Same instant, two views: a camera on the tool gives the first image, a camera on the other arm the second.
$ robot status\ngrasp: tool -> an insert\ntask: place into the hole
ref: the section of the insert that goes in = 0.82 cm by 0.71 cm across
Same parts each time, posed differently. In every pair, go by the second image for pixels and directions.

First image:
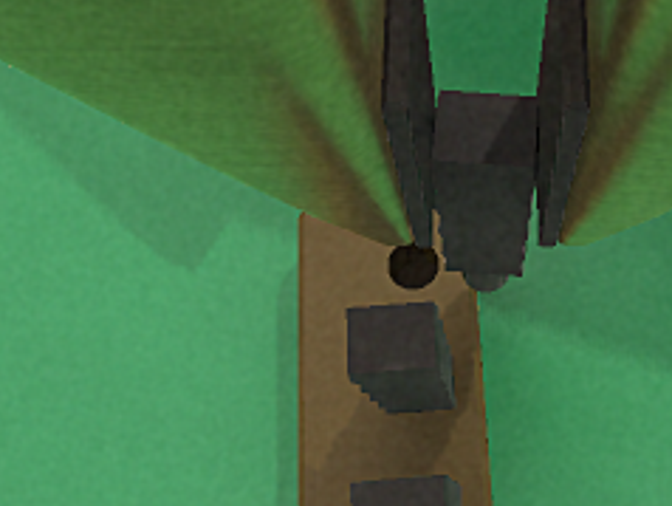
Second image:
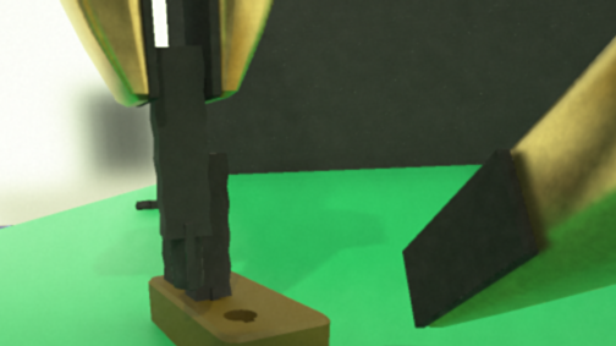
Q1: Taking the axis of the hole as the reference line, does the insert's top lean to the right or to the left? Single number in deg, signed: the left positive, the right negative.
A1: 1

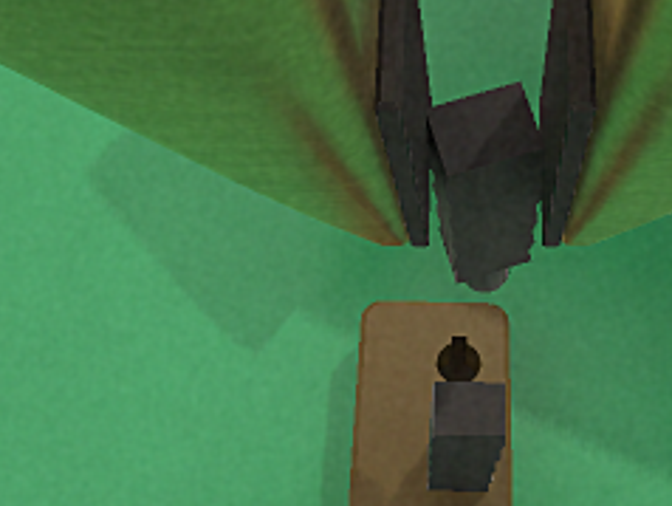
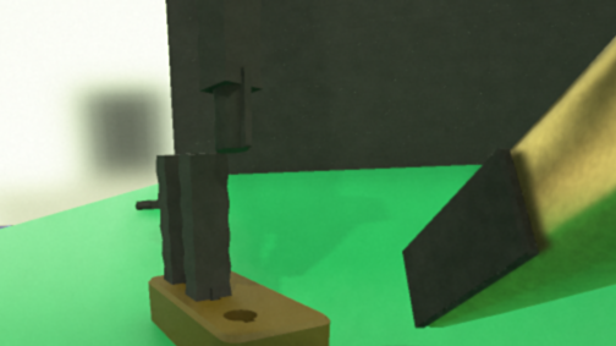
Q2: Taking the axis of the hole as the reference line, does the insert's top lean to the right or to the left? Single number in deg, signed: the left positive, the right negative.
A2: 0

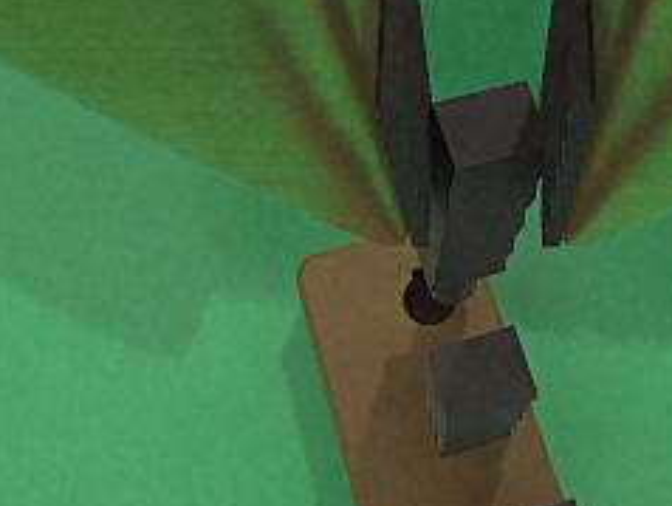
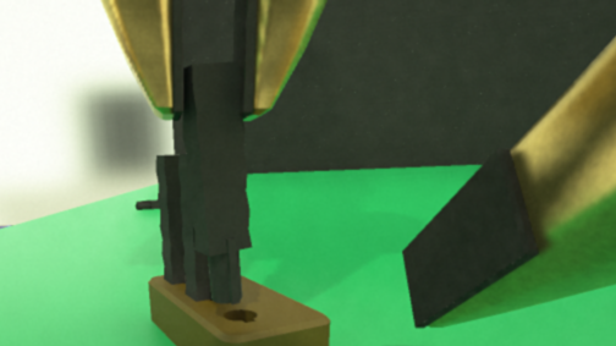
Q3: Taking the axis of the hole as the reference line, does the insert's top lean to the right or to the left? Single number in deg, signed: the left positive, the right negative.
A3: 3

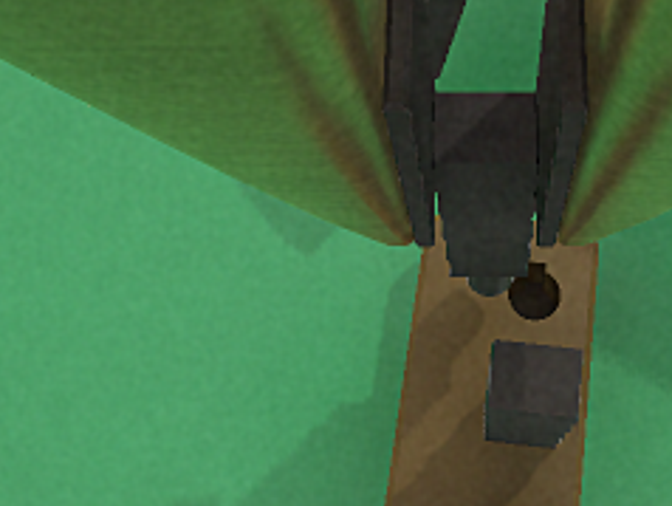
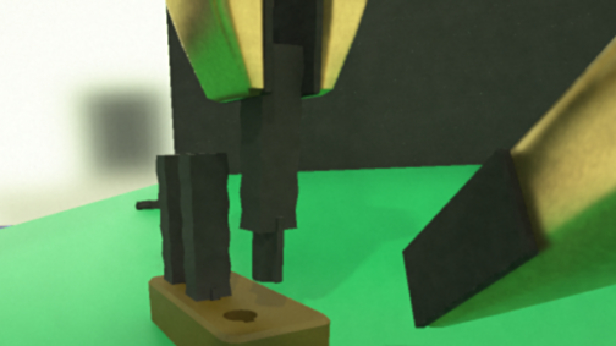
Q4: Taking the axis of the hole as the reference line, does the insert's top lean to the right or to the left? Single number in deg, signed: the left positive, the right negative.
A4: -1

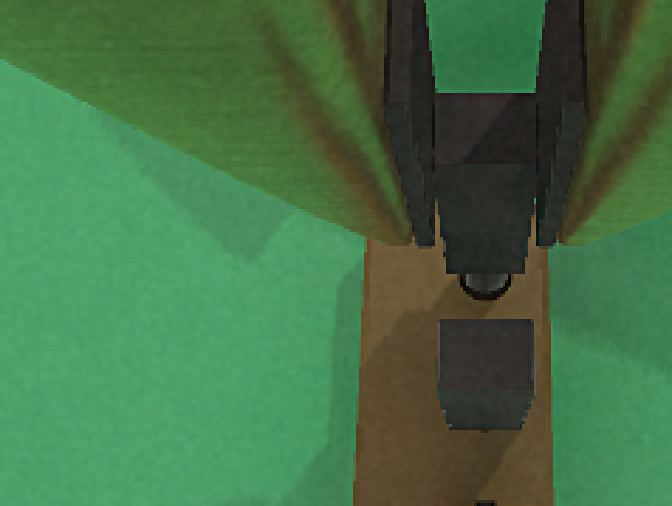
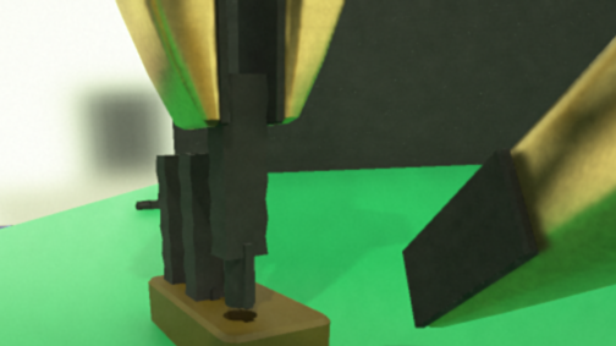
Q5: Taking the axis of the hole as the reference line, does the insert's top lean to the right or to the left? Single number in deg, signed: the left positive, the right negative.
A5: 0
